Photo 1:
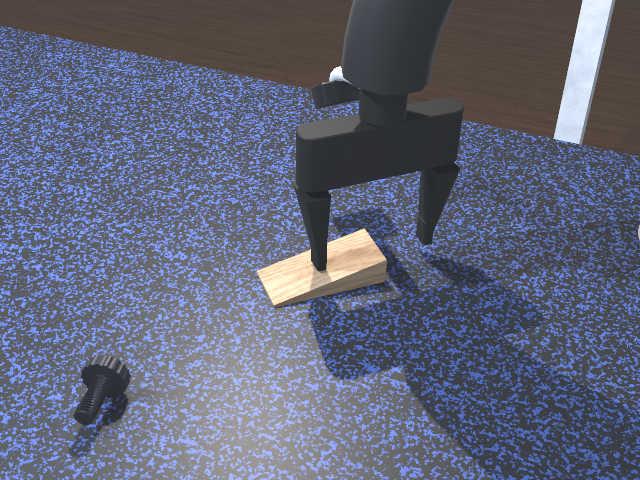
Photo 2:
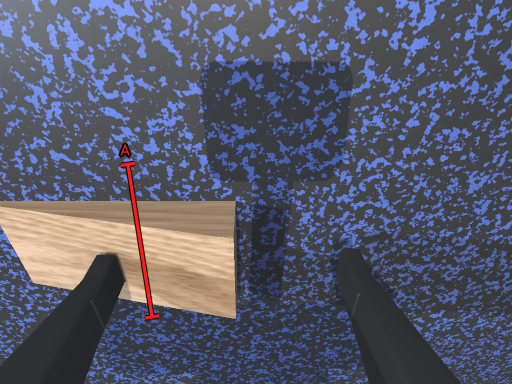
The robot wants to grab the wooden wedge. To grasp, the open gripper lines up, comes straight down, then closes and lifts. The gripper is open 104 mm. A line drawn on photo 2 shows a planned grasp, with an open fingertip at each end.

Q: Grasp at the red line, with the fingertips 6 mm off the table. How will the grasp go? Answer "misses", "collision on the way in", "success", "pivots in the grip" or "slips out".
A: success

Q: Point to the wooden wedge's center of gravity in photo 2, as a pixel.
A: [152, 255]
